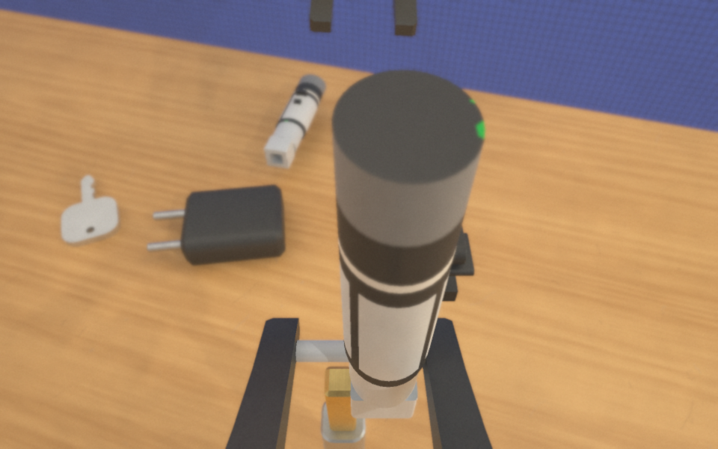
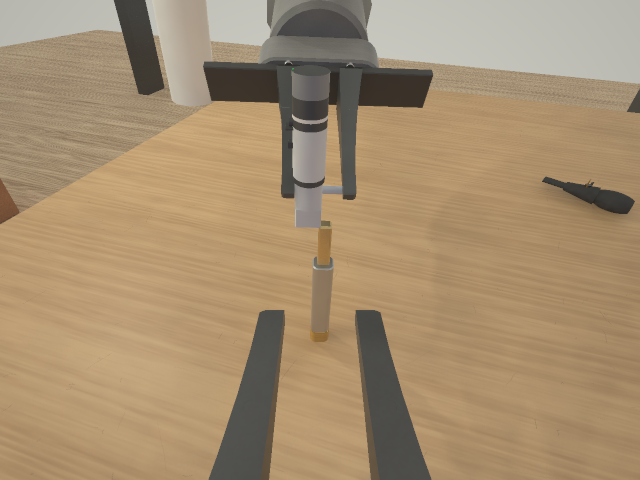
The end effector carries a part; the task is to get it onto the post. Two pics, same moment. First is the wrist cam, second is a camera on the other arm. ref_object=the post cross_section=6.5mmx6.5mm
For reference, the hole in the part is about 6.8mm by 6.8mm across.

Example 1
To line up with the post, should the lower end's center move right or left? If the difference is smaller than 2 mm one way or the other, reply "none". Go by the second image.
right
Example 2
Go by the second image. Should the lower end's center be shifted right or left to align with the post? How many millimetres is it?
right, 8.5 mm
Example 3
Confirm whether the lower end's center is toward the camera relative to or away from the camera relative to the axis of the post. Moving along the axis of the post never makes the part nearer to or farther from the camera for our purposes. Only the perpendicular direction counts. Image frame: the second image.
away
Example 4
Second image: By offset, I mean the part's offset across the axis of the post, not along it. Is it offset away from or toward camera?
Away
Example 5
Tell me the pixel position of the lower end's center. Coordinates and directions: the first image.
x=381, y=387
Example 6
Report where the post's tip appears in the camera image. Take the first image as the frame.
x=340, y=379
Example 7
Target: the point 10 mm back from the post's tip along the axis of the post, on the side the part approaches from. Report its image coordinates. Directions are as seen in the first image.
x=338, y=359
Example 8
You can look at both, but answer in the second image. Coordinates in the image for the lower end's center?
x=308, y=220
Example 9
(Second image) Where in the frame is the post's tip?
x=325, y=223
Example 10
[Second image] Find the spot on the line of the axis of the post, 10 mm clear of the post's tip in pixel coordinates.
x=326, y=205
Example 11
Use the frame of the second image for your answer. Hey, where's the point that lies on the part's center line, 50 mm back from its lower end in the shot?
x=310, y=118
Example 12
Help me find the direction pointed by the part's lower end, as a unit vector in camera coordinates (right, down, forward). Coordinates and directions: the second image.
[-0.04, 0.79, 0.62]
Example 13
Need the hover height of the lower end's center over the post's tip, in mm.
0.2 mm
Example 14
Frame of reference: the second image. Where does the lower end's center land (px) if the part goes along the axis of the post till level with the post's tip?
x=308, y=220
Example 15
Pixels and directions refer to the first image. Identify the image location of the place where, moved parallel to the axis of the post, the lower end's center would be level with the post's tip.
x=381, y=388
